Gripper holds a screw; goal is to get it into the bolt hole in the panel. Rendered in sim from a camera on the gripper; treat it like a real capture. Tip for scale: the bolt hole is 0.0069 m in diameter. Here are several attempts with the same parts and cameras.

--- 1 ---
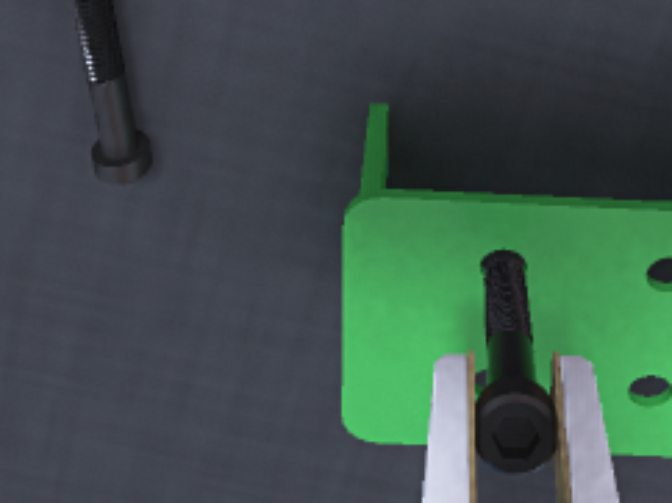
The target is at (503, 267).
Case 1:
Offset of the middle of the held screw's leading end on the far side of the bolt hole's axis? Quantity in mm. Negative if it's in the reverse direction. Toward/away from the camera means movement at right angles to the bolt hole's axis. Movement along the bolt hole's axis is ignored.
-3

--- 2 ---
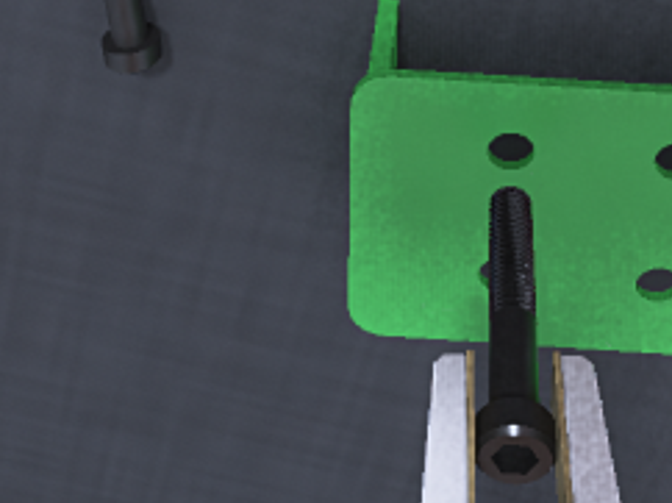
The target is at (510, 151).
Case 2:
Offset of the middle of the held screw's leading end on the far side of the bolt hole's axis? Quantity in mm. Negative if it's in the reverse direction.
2

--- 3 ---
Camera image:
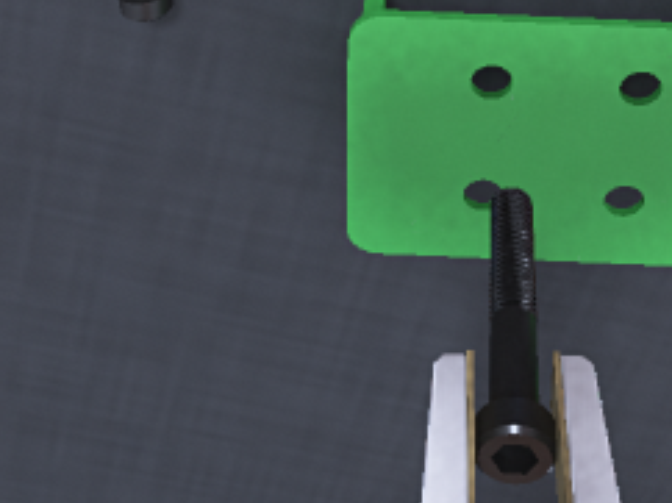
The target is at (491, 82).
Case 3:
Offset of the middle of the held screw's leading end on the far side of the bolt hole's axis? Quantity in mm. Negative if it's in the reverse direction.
-2

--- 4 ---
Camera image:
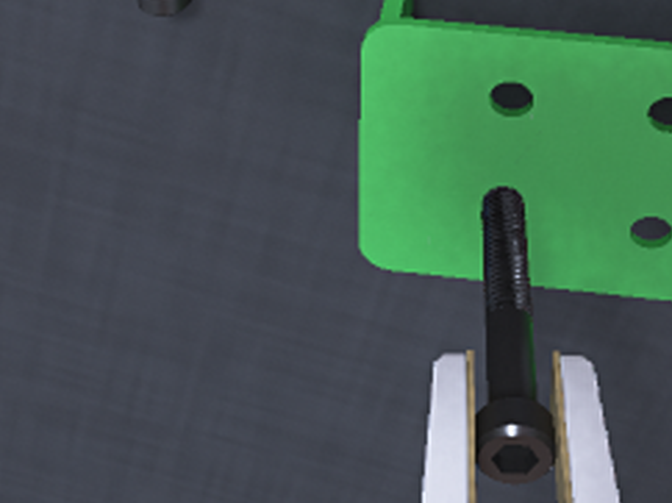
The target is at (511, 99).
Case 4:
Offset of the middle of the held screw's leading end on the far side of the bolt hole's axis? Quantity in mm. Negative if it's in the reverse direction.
2

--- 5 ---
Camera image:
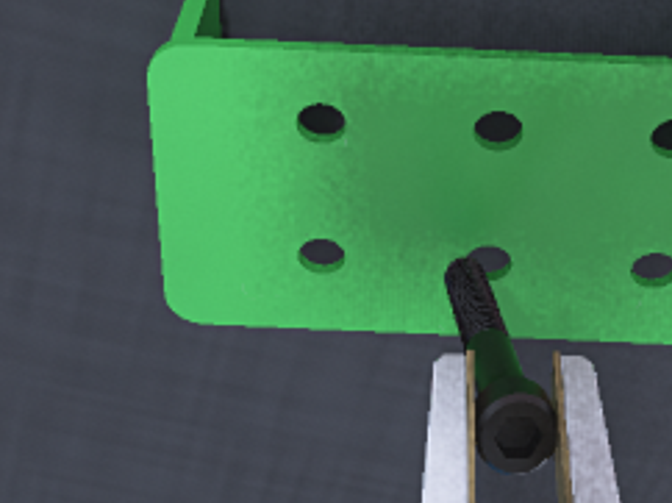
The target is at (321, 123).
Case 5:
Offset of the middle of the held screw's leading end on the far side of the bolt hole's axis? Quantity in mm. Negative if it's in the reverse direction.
22

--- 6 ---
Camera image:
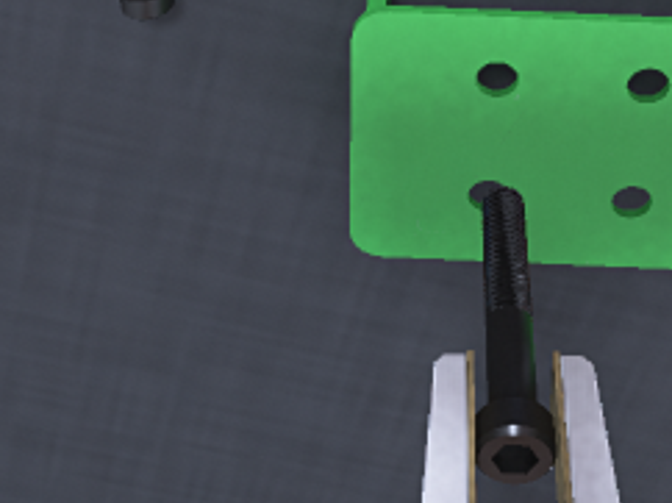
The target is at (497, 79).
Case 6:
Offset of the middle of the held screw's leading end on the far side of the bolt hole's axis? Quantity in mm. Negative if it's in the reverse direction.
0

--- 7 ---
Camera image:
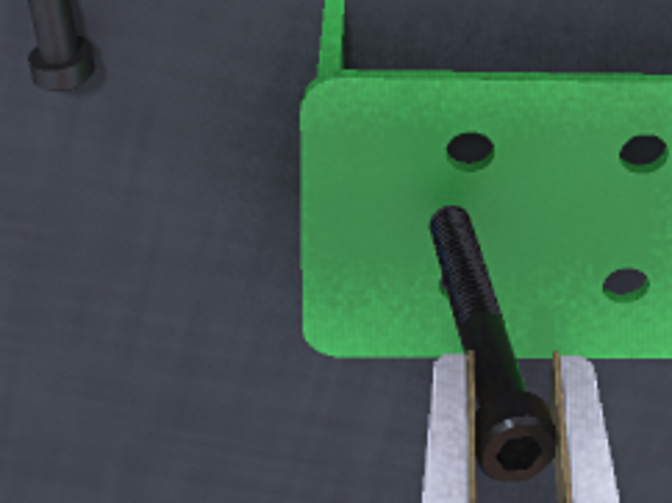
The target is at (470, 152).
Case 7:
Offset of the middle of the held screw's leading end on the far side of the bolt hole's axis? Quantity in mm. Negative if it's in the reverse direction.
10

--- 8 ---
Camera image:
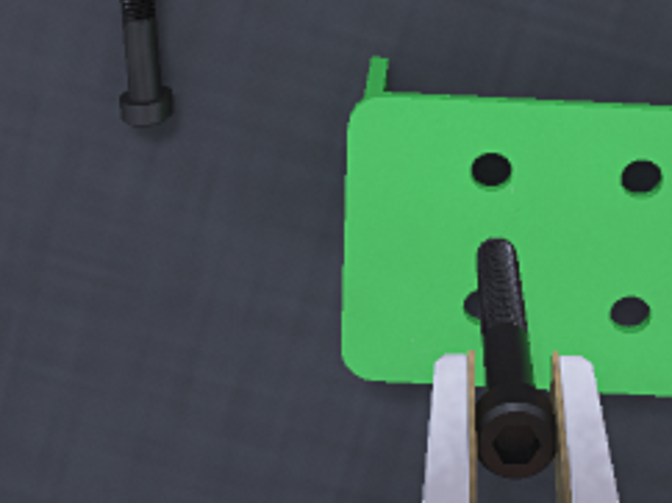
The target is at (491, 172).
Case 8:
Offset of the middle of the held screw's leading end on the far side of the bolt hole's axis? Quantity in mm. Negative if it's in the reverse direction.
0
